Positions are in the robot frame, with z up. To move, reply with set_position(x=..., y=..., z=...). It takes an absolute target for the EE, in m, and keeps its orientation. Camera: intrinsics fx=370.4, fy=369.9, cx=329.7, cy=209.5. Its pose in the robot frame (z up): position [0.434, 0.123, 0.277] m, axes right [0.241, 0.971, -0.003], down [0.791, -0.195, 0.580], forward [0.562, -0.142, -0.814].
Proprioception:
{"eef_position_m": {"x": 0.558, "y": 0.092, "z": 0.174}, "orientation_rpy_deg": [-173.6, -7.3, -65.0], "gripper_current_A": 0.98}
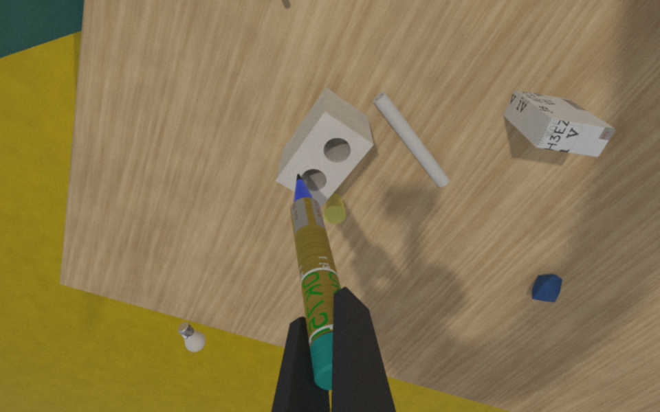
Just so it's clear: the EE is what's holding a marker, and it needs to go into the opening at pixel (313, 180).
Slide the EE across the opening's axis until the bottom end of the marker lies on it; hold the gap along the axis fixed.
set_position(x=0.570, y=0.099, z=0.174)
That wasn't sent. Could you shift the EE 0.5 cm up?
set_position(x=0.558, y=0.092, z=0.179)
